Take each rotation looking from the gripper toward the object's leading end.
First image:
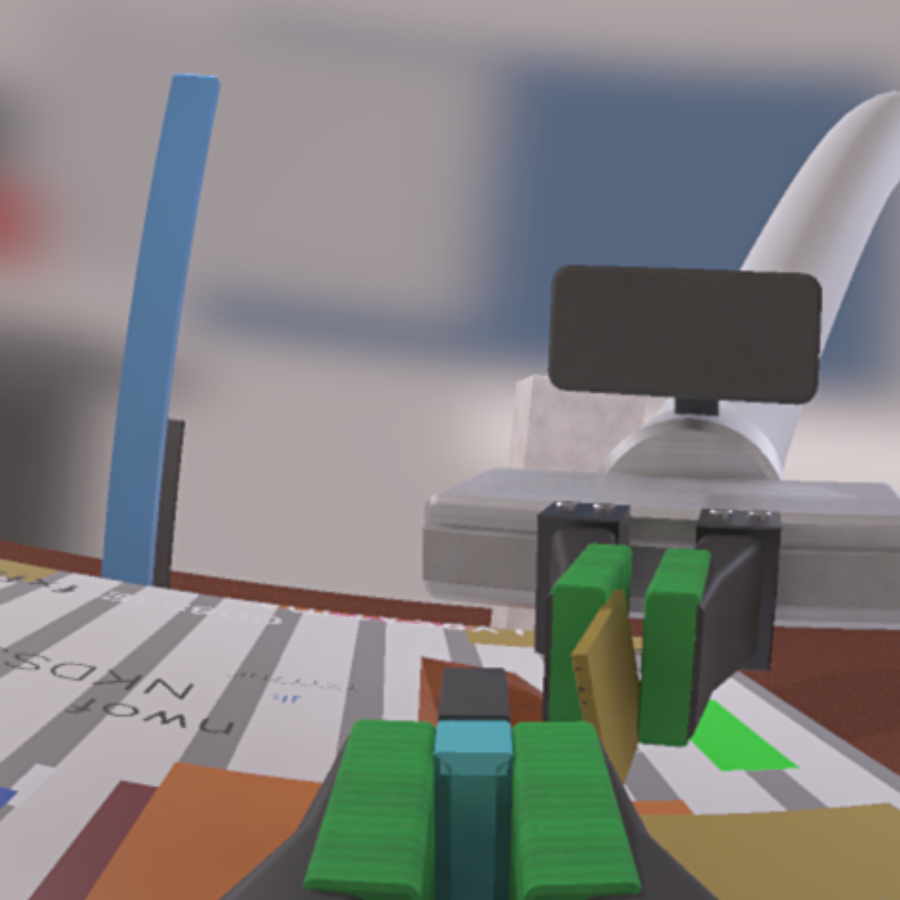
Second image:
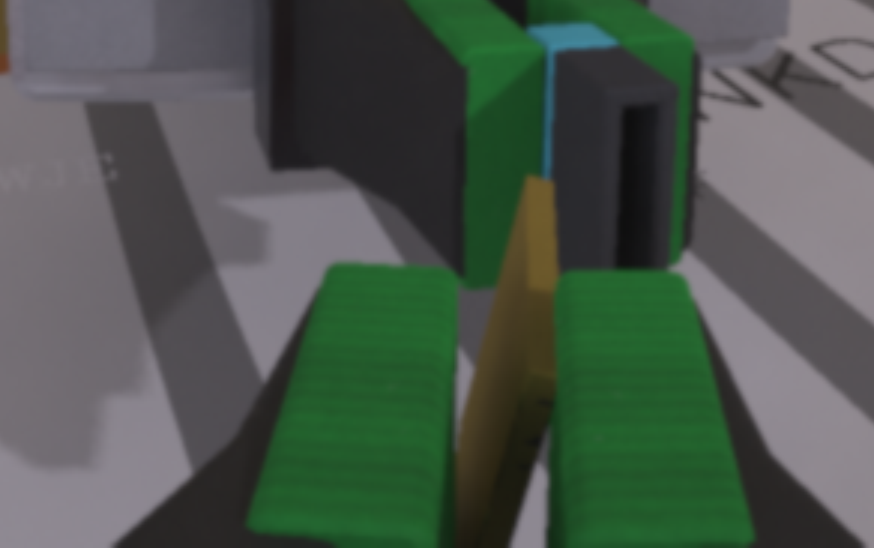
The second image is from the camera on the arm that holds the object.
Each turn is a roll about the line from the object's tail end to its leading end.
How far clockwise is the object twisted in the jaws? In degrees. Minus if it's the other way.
12.2
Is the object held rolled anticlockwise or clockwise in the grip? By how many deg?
12.2° clockwise
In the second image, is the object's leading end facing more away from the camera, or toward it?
away
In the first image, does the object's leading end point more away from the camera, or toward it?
toward
